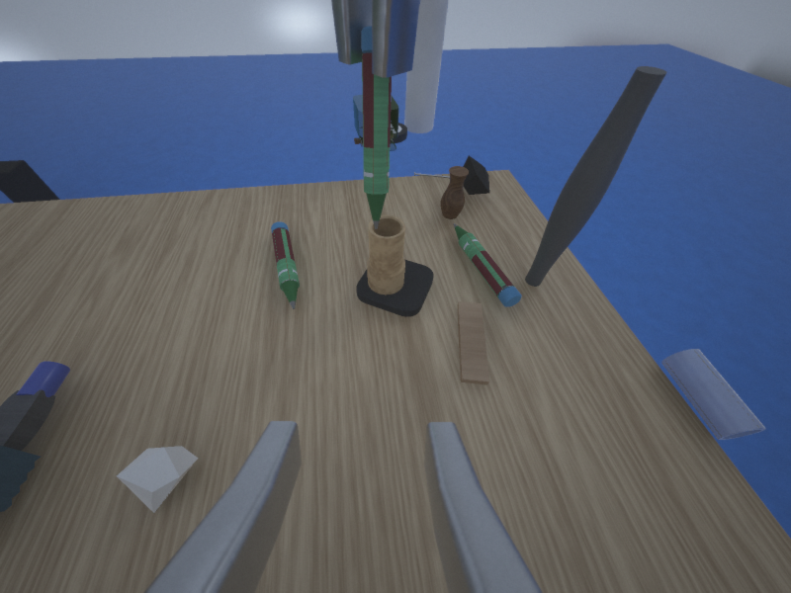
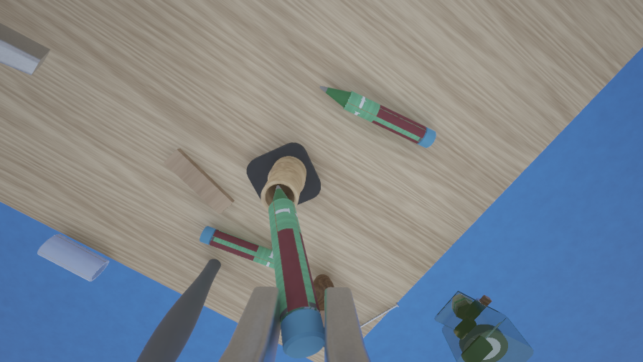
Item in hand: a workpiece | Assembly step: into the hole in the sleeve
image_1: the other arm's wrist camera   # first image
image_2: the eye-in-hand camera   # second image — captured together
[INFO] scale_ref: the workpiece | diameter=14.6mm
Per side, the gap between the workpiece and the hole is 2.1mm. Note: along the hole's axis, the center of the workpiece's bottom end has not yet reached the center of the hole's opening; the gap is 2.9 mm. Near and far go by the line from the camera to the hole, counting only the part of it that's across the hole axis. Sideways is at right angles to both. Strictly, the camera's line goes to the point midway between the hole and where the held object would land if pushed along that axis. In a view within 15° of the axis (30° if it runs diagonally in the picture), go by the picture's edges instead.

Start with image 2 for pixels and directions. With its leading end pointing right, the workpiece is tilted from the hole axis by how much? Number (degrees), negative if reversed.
-17.6

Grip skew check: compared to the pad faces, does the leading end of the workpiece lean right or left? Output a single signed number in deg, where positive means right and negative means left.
-13.4

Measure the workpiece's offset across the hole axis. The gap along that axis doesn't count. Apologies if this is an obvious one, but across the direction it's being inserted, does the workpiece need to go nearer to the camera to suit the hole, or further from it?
further

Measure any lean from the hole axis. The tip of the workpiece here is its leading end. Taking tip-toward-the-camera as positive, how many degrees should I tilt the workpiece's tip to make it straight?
-7.1 degrees

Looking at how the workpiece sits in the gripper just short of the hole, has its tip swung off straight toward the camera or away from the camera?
Its tip has swung 7.1° toward the camera.

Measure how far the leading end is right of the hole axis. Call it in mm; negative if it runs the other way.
-3.8

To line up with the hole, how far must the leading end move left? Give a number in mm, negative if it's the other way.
-3.8
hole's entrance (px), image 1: (386,226)
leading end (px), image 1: (376,228)
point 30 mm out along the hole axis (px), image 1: (387,183)
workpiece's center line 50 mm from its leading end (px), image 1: (376,139)
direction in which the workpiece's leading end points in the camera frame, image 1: [-0.02, 0.85, 0.52]
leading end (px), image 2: (277,186)
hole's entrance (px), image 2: (279,198)
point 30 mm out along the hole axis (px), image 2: (271,220)
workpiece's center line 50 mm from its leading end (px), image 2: (288,245)
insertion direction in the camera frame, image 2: [0.00, -0.31, 0.95]
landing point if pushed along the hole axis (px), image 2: (278,184)
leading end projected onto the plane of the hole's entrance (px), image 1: (376,232)
